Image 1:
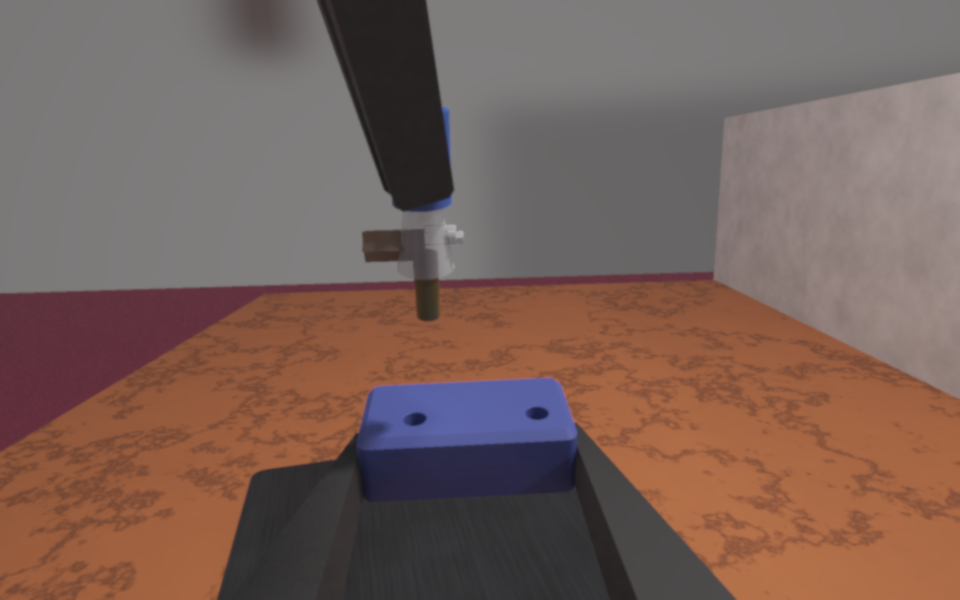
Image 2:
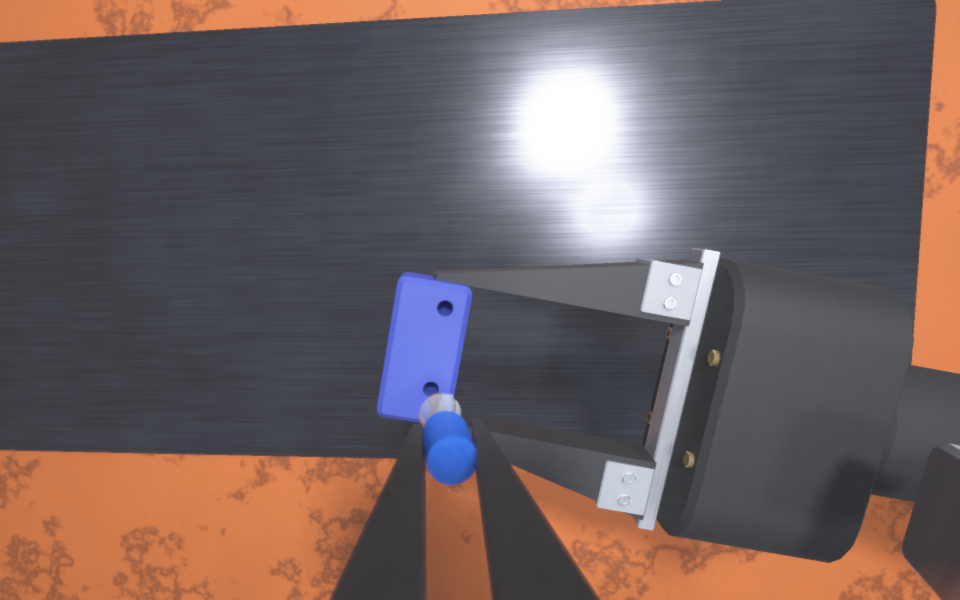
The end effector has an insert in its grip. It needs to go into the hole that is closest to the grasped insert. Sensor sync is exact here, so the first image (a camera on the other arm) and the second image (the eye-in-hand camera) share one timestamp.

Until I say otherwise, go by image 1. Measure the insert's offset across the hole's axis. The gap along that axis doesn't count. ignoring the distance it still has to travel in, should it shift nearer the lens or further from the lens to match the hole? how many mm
further from the lens, 1.4 mm
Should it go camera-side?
No.
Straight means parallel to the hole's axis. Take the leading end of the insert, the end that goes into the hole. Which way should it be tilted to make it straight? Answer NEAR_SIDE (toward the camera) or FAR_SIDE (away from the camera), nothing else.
NEAR_SIDE
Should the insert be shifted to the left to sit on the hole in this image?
Yes
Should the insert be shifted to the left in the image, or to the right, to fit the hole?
It should be shifted to the left.
